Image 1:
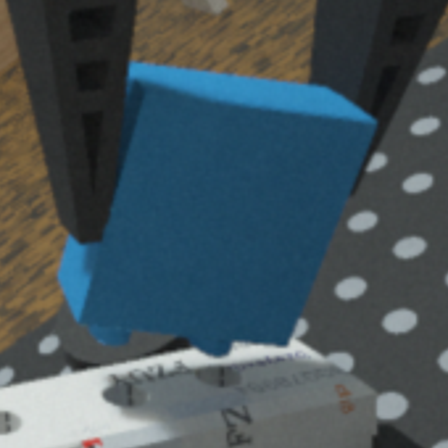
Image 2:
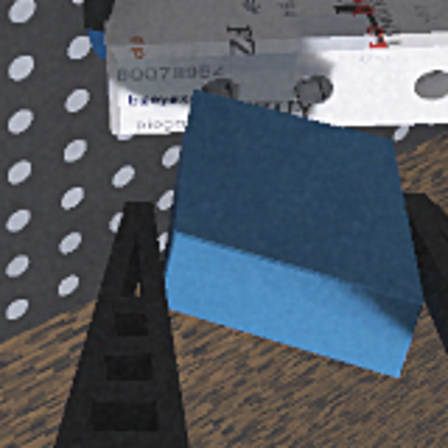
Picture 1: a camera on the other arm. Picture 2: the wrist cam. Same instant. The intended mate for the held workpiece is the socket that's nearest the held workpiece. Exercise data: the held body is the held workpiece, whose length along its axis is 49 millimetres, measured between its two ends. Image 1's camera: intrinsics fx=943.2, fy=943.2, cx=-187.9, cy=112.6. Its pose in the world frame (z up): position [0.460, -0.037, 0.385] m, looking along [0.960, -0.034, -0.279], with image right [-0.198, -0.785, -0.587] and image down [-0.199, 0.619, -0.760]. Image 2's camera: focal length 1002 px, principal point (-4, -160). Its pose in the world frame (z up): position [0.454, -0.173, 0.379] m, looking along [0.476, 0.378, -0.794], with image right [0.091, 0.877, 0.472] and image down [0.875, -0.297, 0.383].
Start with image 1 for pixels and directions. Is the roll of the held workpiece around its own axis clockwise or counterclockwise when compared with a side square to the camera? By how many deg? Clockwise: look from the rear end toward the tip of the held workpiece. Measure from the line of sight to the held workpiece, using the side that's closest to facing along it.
28.2° counterclockwise
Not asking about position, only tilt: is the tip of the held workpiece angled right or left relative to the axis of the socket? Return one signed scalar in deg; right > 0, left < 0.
-16.0
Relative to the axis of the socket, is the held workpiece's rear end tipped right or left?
Right
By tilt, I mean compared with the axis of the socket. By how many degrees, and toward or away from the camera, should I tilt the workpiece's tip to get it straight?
4.8 degrees, toward the camera.
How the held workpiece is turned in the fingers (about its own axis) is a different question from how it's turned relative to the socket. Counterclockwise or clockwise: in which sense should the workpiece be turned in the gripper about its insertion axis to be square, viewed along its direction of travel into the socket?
Counterclockwise
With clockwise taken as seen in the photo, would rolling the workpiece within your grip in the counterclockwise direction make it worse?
No
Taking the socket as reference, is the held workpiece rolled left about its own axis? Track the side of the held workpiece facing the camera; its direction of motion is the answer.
Yes
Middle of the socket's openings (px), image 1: (172, 385)
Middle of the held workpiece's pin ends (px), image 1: (158, 341)
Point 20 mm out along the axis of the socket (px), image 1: (170, 281)
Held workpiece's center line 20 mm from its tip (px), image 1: (190, 245)
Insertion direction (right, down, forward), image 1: [0.10, 0.97, 0.22]
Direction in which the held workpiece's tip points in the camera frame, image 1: [-0.13, 0.91, 0.38]
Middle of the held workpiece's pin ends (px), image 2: (282, 127)
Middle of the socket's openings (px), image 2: (266, 92)
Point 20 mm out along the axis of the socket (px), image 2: (287, 168)
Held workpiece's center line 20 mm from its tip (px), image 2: (283, 189)
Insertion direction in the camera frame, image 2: [0.04, -0.48, 0.88]
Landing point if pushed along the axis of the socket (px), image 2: (274, 98)
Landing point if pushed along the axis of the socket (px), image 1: (159, 382)
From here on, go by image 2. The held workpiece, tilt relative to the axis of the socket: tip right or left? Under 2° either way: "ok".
Right
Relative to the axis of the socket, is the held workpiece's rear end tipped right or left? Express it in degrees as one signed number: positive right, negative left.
-8.1
